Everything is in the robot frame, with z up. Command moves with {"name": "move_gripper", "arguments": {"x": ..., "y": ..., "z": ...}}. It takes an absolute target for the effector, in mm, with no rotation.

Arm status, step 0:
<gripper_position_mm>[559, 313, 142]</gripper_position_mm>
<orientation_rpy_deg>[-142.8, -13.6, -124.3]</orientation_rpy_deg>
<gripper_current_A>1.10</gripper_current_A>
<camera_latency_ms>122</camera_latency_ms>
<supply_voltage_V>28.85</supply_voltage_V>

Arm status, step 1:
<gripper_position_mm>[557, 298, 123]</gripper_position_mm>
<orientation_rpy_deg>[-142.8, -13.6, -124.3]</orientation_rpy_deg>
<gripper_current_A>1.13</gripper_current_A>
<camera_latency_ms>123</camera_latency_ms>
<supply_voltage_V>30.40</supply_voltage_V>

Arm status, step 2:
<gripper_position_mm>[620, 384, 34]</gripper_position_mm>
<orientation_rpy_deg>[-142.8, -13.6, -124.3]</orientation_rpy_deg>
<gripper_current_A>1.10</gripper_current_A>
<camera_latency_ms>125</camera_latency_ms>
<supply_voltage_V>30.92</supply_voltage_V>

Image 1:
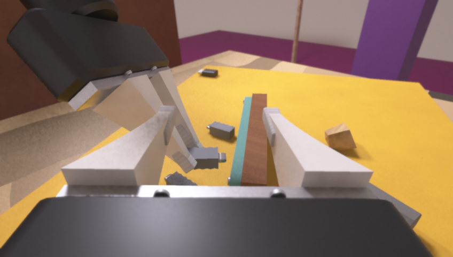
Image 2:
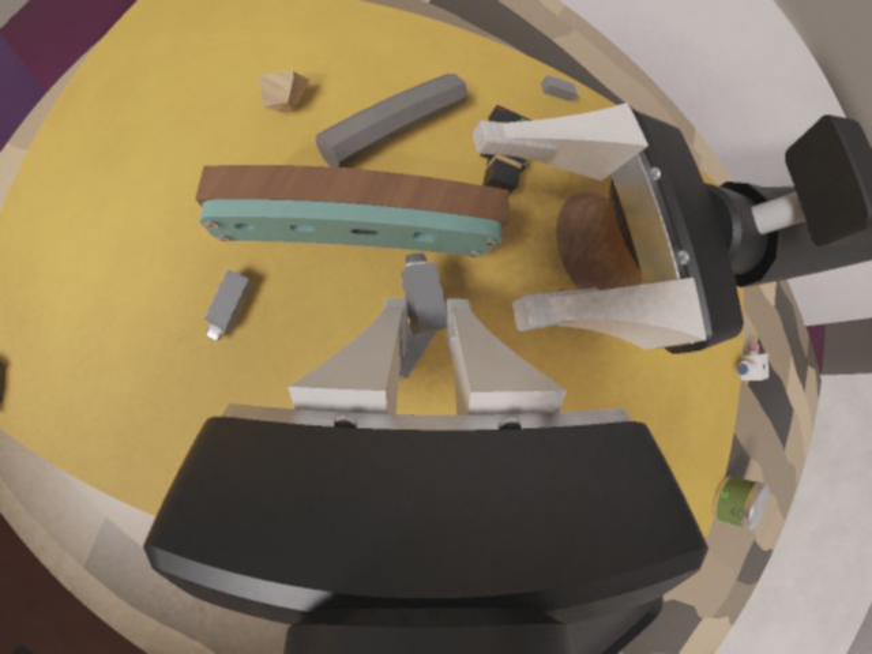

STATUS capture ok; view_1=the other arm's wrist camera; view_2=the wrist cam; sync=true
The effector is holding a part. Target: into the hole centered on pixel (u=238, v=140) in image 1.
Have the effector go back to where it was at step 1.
{"name": "move_gripper", "arguments": {"x": 557, "y": 298, "z": 123}}
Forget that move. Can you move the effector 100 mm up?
{"name": "move_gripper", "arguments": {"x": 620, "y": 384, "z": 134}}
